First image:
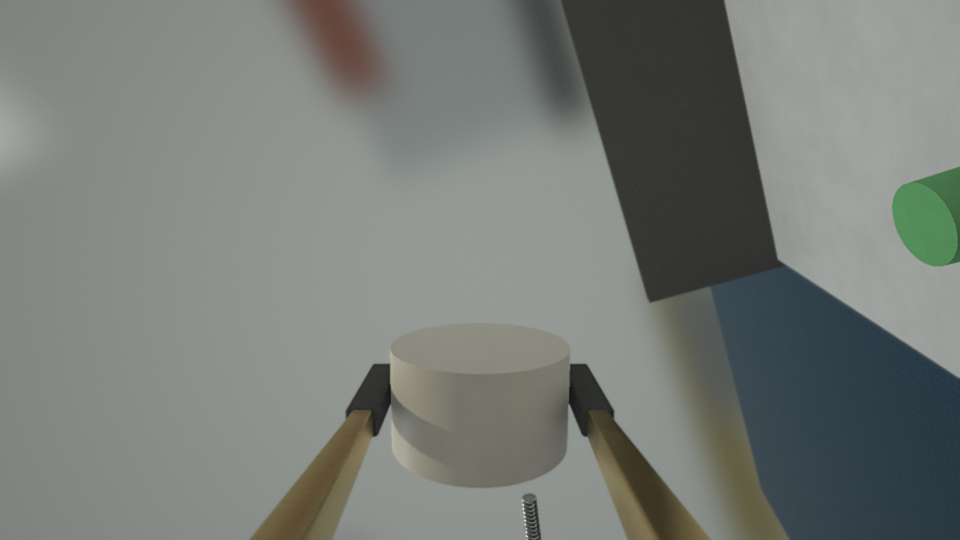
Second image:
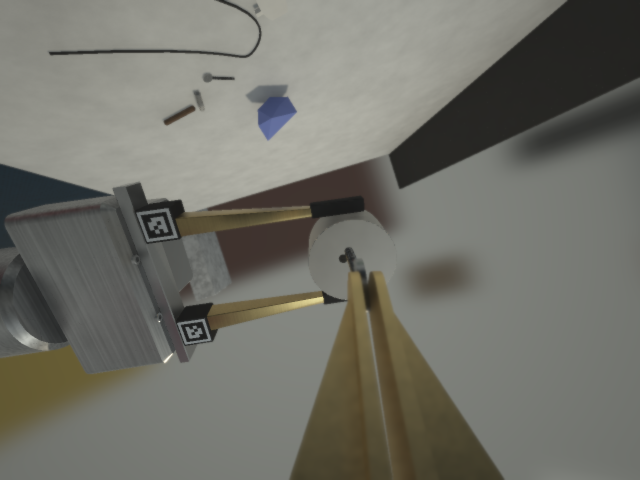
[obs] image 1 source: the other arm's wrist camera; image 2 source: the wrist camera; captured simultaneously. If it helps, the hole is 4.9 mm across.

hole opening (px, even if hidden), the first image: [490, 447]
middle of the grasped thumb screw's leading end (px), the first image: [529, 497]
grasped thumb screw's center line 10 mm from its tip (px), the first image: [533, 532]
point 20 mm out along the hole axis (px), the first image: [489, 520]
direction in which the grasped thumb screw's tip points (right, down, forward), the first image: [-0.12, -0.99, -0.12]
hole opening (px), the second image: [343, 258]
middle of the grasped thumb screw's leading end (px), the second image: [348, 251]
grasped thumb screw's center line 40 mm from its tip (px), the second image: [362, 286]
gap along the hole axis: 14.5 mm
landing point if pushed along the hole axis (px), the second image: [345, 239]
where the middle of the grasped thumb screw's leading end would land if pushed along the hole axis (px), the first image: [530, 444]

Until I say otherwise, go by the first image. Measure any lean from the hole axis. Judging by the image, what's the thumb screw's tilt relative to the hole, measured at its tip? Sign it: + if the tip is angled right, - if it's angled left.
-7°

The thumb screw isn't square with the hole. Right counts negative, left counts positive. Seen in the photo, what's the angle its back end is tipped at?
-7°

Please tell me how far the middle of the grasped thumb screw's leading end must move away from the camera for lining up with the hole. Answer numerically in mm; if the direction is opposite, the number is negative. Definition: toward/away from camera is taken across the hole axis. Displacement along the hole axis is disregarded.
-2.5

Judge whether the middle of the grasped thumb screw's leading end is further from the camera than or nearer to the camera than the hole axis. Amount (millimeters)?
further, 2.5 mm

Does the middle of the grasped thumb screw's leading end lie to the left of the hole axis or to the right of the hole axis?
right

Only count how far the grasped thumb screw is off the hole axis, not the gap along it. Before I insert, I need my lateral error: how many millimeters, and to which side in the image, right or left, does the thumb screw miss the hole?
10.1 mm, right
